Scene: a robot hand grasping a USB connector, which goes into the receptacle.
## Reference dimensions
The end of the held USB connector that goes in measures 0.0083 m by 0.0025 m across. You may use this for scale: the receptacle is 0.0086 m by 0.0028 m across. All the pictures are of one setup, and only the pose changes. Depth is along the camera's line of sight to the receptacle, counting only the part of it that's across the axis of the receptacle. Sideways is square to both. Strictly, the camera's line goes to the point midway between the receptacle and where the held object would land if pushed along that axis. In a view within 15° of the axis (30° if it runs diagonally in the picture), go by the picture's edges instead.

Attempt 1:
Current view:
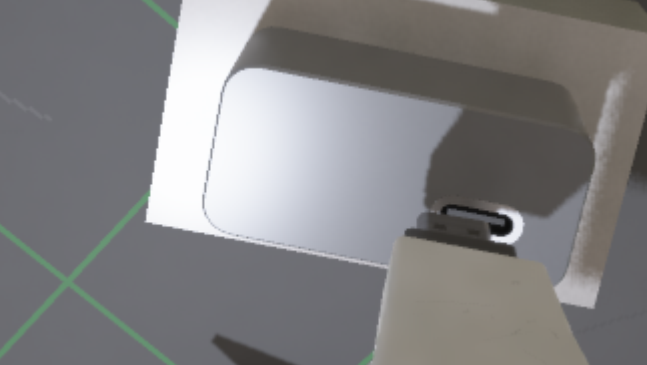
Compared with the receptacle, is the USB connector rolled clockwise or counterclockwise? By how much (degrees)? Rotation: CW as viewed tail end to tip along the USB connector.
1° counterclockwise

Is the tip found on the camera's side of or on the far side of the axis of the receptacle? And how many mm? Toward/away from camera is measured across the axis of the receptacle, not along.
0.9 mm to the camera's side

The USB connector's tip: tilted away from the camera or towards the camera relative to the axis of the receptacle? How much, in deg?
1° towards

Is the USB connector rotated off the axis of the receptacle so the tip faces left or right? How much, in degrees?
0°

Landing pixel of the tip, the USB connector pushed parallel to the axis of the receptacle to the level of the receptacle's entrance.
[452, 214]

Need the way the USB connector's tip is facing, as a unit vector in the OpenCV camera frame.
[0.00, -0.21, 0.98]

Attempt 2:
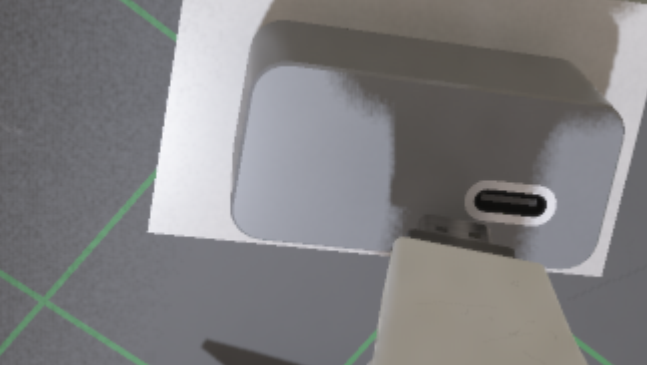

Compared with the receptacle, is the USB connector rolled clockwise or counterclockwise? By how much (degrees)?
1° clockwise

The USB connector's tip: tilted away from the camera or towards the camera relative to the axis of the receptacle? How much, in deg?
5° away

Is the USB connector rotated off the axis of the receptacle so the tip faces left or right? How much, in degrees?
8° right

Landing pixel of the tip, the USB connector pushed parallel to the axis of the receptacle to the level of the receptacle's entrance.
[451, 221]

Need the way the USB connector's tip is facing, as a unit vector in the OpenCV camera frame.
[0.01, -0.20, 0.98]

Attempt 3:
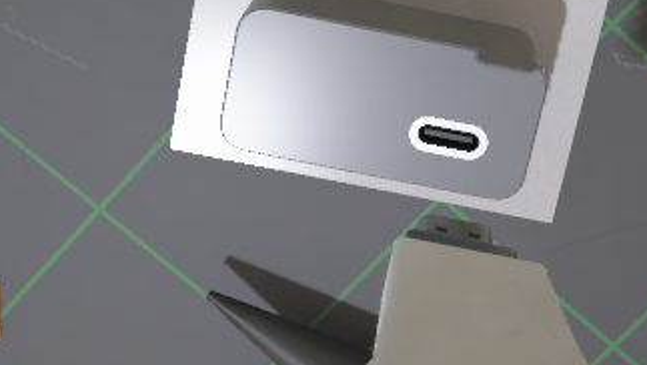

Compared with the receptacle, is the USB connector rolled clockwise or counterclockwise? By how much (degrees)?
0°

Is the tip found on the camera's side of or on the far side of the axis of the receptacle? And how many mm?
0.0 mm

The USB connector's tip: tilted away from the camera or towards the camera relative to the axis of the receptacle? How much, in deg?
0°

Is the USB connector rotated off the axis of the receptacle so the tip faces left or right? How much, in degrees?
0°

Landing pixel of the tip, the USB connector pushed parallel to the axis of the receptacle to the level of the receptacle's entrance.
[448, 138]

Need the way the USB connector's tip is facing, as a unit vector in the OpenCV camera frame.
[0.01, -0.20, 0.98]

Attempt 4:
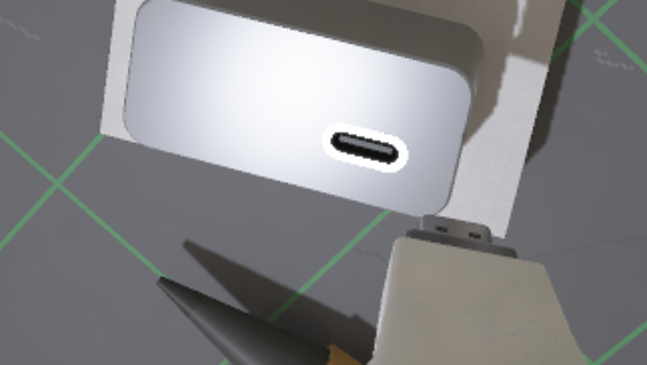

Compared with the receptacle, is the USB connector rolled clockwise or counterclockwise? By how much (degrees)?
0°

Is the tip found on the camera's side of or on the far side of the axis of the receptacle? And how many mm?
0.0 mm

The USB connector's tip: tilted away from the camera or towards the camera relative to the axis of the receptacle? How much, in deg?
6° away

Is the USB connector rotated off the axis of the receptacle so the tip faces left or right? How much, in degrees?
7° left

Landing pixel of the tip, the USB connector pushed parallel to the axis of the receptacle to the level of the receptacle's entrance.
[464, 181]

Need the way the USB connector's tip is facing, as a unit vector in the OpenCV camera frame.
[0.01, -0.20, 0.98]

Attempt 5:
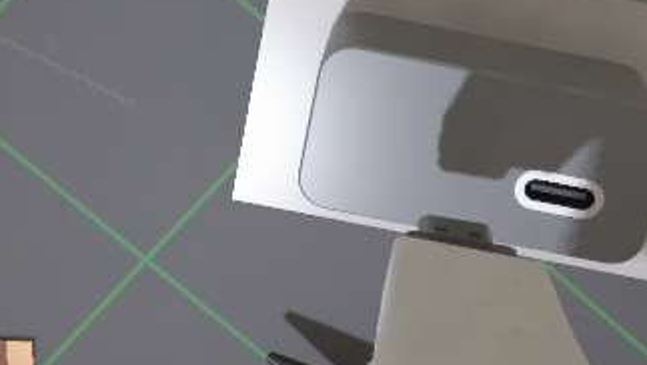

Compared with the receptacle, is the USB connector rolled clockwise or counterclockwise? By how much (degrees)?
2° counterclockwise

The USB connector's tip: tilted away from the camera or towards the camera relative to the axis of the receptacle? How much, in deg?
0°

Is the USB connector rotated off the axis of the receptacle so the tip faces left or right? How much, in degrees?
0°

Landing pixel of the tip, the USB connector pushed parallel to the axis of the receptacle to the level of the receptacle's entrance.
[452, 194]

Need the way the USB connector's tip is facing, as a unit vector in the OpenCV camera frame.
[0.01, -0.20, 0.98]
